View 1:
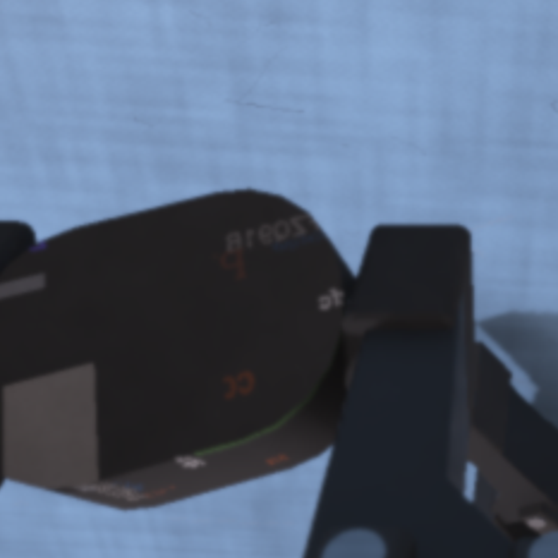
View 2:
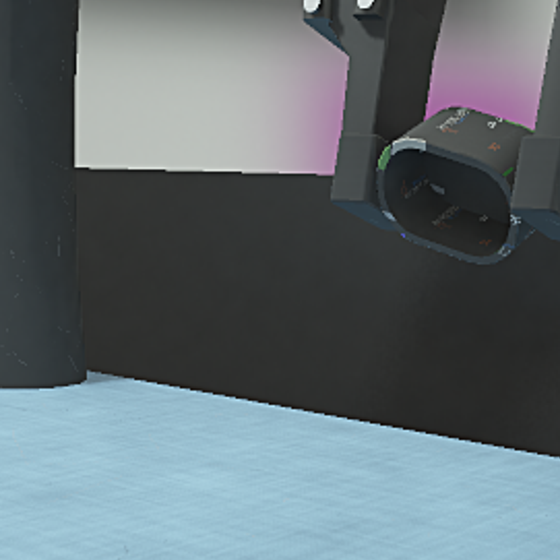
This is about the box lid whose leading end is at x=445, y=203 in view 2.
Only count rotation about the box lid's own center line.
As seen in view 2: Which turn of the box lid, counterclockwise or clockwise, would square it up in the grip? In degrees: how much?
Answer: counterclockwise, 15 degrees
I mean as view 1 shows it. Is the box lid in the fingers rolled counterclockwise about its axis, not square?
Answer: yes
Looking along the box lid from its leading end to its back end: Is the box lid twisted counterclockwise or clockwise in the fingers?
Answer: clockwise
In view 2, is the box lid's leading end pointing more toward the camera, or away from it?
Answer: toward
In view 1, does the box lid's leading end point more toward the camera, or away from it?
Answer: away
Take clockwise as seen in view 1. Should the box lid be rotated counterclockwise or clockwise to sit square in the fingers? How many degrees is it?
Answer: clockwise, 15 degrees
